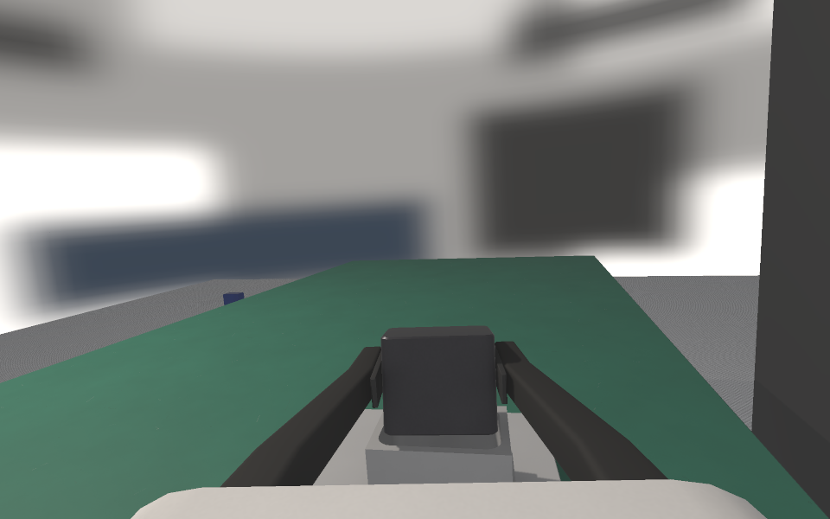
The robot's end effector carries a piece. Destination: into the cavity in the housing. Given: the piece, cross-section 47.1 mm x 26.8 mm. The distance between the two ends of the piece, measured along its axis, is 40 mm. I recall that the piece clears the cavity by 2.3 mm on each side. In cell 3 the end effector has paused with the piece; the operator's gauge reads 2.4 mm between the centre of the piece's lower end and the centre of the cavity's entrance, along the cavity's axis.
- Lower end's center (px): (440, 423)
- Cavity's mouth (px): (441, 426)
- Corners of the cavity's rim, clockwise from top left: (391, 406), (499, 409), (502, 449), (374, 444)
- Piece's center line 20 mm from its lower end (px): (438, 377)
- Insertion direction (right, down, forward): [0.06, 0.99, 0.14]
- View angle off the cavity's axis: 60°
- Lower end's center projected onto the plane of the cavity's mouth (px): (440, 428)
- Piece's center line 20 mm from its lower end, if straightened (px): (437, 379)

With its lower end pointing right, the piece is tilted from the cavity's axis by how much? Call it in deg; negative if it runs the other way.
-1

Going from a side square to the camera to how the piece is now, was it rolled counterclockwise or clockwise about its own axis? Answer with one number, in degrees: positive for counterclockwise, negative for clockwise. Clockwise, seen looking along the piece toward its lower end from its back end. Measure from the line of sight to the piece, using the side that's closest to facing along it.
-1

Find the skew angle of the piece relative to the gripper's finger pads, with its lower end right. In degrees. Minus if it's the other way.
-1

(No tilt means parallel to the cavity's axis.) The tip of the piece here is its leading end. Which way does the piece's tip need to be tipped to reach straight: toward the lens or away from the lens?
Away from the lens, by 9°.

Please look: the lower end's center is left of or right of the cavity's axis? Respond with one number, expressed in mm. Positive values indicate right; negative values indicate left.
-0.1

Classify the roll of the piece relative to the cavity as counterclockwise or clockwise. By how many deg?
6° counterclockwise

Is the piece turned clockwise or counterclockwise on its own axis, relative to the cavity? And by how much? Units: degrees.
6° counterclockwise
